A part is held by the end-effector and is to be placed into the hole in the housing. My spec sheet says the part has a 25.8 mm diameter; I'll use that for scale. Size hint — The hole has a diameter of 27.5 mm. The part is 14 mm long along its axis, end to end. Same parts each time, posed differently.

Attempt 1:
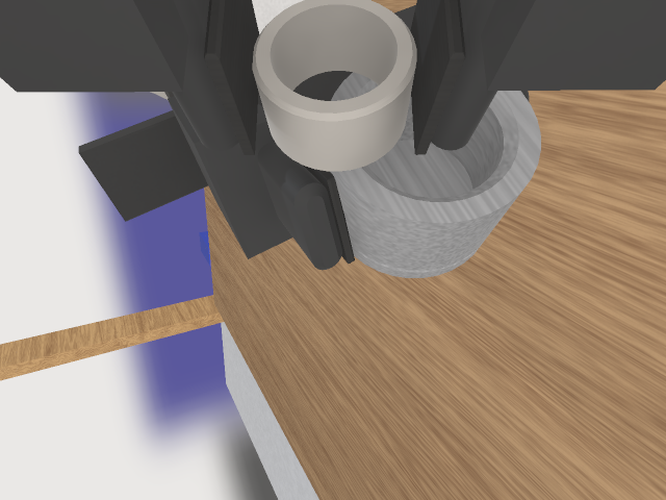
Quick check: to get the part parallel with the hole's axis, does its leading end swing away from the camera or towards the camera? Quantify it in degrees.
Towards, 1.7°
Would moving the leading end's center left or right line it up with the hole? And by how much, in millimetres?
Right, 17.7 mm
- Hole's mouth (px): (431, 127)

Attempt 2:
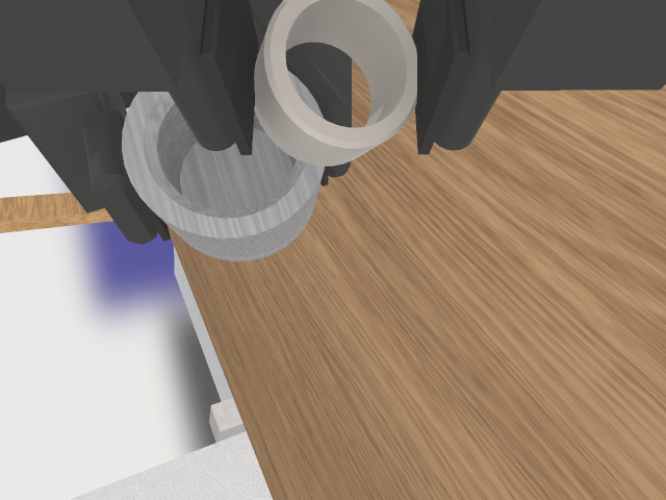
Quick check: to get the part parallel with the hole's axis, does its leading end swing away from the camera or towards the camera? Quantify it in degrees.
Towards, 10.1°
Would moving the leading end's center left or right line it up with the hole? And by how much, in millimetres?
Left, 17.9 mm
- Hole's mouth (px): (227, 140)

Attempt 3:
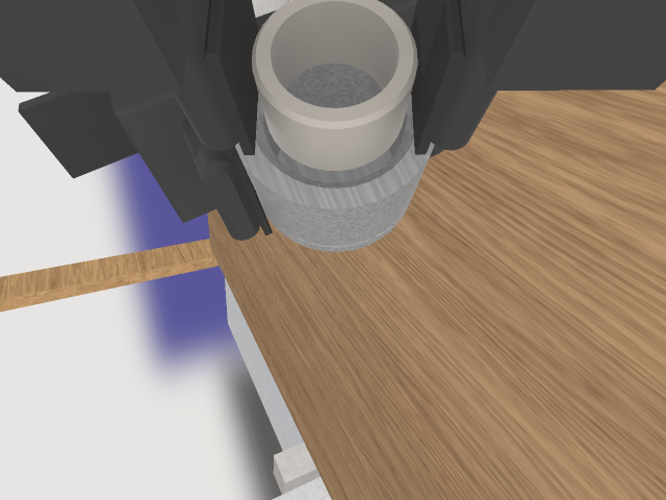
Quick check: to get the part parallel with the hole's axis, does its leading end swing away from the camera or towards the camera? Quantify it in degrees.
0.0°
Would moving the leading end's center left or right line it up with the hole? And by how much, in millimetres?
0.0 mm
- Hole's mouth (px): (334, 111)

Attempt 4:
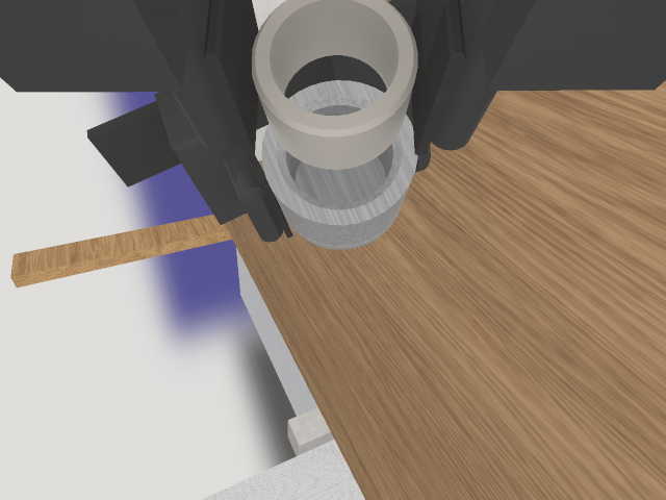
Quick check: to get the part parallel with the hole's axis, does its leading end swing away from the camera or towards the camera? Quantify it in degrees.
Towards, 2.2°
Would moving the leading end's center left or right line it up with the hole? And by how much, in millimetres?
Right, 0.3 mm
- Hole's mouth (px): (339, 149)

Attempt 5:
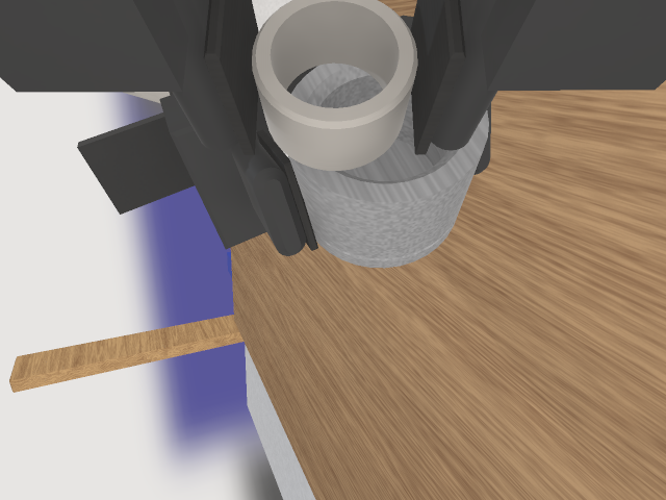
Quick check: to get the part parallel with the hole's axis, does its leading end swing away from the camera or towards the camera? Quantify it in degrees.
Towards, 10.3°
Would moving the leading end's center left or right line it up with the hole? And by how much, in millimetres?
Right, 9.3 mm
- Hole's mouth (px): (383, 116)
